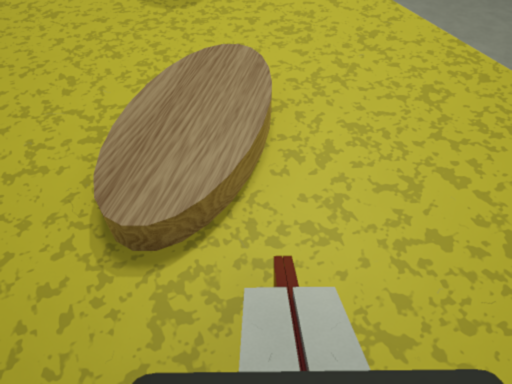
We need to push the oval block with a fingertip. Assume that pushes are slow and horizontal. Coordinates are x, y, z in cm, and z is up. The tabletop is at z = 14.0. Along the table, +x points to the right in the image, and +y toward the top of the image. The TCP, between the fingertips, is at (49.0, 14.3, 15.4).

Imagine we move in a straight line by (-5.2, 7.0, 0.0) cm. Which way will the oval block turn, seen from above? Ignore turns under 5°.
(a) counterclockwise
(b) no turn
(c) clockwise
c

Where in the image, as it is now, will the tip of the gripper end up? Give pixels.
(182, 164)
